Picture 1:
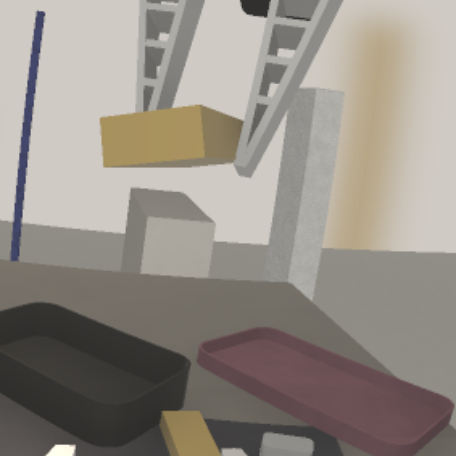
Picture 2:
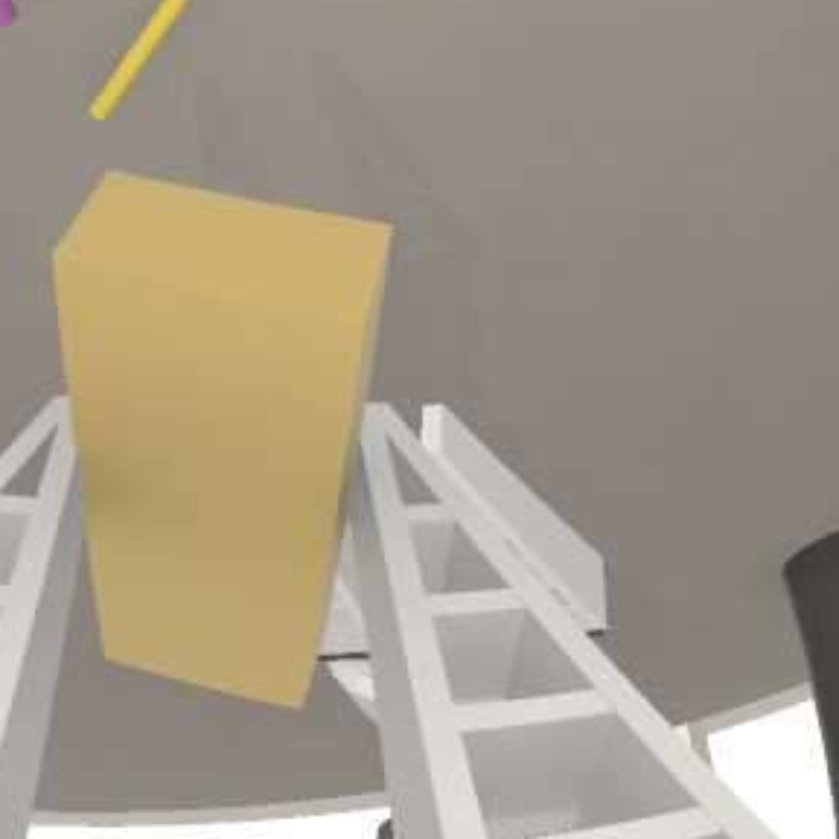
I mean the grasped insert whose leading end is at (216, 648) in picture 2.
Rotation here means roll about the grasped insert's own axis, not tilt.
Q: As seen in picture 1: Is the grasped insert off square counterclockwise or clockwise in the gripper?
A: counterclockwise
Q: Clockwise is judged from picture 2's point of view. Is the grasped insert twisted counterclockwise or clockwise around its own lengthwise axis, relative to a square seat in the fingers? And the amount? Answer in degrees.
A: clockwise, 16 degrees
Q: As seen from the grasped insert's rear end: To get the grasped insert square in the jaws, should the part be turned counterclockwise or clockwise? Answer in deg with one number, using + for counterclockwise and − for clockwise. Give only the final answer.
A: 16
